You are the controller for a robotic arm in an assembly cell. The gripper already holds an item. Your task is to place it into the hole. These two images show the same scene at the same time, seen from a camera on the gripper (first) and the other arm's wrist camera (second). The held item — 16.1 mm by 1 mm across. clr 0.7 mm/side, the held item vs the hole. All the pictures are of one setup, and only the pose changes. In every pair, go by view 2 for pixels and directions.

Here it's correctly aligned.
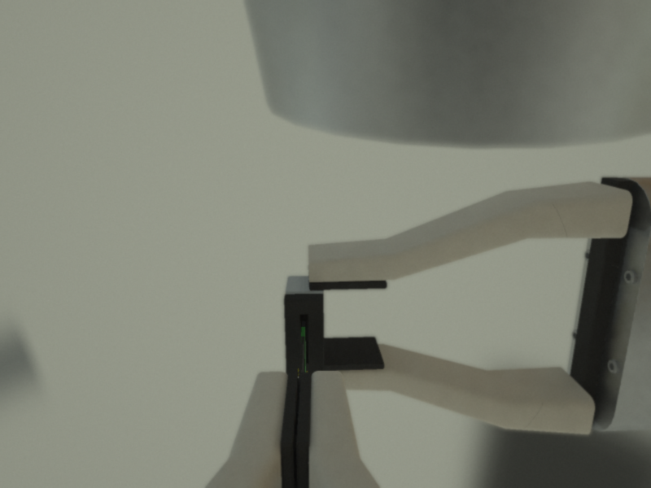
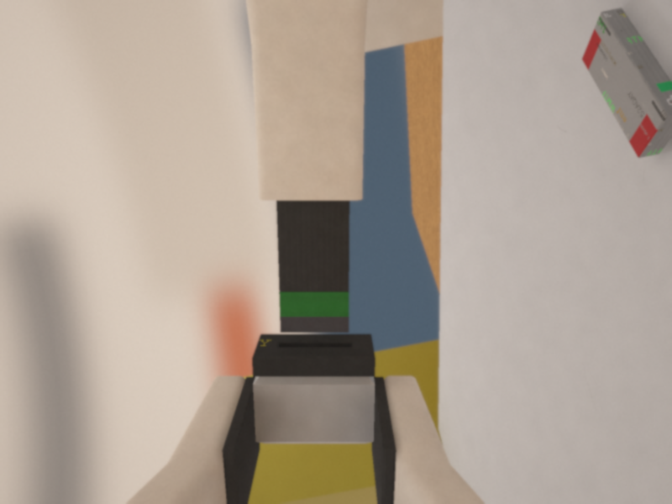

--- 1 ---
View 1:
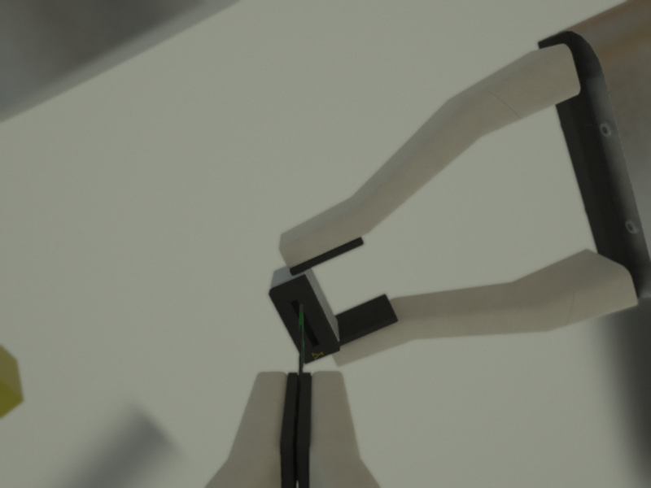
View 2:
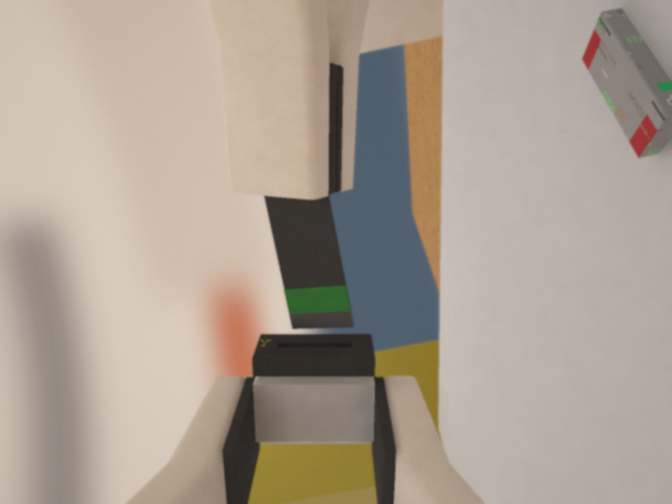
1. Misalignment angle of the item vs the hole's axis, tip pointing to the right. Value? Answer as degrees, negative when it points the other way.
11
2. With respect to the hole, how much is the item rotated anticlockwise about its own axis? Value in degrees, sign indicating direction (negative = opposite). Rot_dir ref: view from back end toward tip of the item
-24
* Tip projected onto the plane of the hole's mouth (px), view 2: x=322, y=344
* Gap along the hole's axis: 4.3 mm

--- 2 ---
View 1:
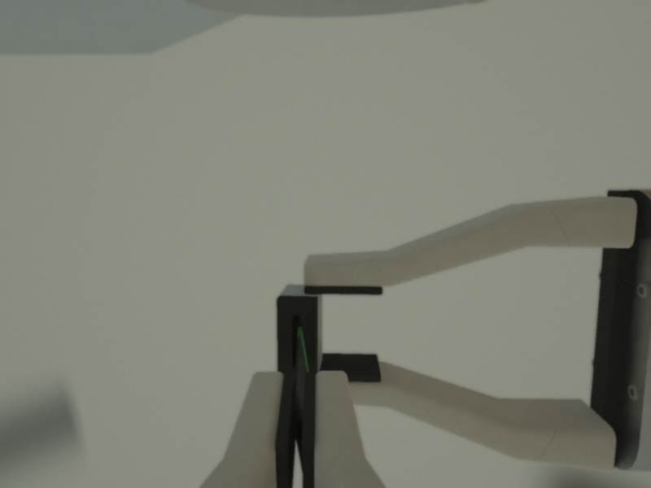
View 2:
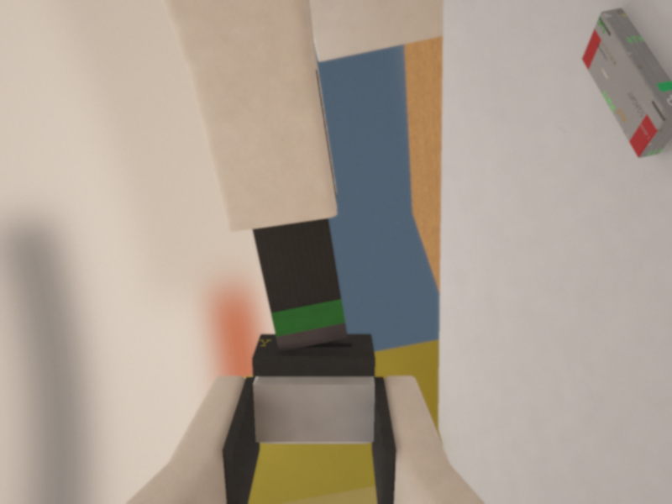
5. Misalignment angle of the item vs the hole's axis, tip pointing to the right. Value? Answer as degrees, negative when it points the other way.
9
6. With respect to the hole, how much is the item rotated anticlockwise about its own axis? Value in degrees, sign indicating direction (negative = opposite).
8
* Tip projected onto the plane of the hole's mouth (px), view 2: x=313, y=349
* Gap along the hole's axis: 1.5 mm

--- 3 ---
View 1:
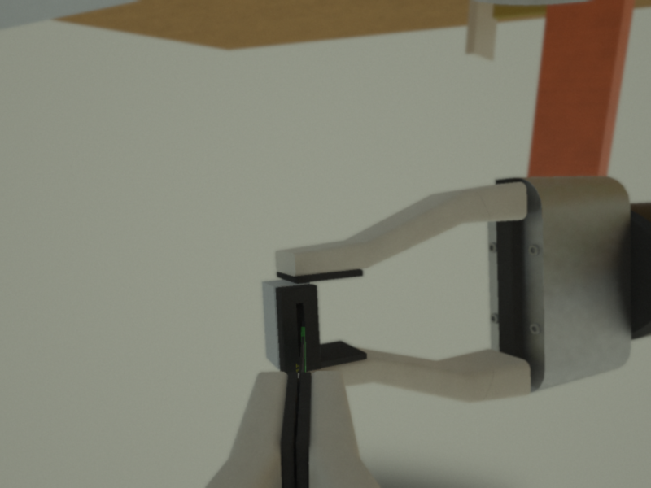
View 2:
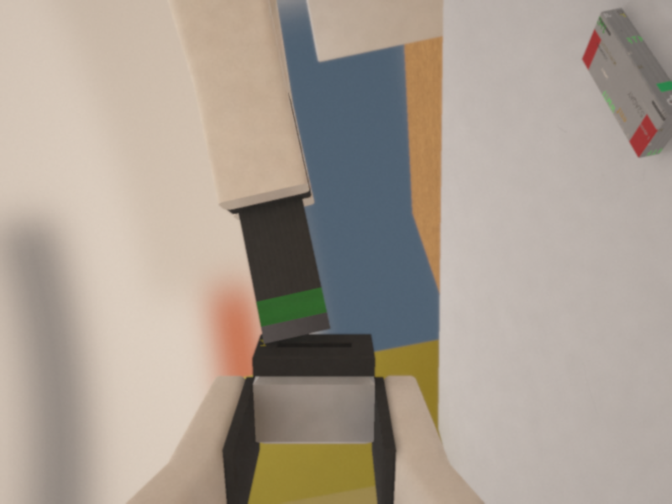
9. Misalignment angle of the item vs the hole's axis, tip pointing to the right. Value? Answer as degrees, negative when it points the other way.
11
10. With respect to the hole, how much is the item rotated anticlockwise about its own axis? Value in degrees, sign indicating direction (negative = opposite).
0
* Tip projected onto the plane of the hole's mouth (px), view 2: x=297, y=344
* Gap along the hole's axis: 2.1 mm

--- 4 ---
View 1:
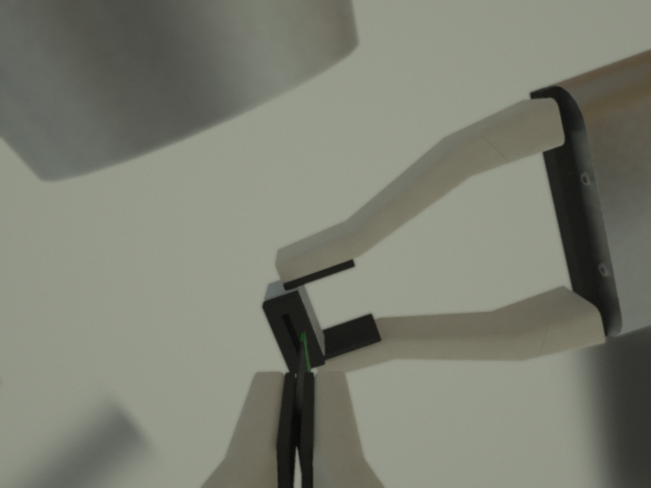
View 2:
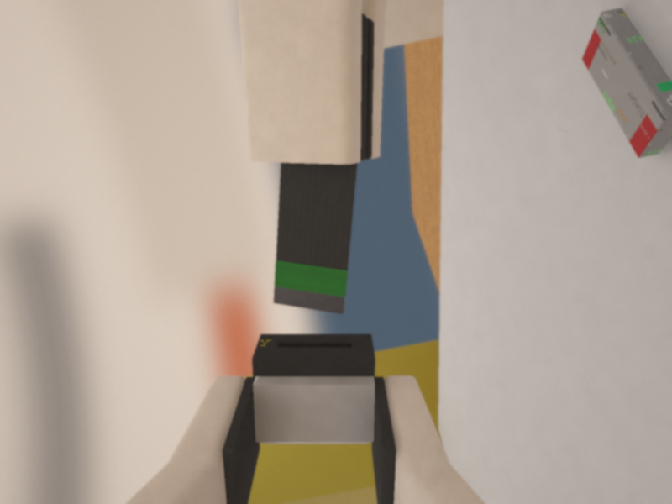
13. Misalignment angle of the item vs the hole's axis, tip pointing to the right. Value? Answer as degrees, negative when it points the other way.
-5
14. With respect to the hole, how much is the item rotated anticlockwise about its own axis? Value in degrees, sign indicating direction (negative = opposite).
-12
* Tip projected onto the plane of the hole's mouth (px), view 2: x=309, y=353
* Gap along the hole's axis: 11.0 mm
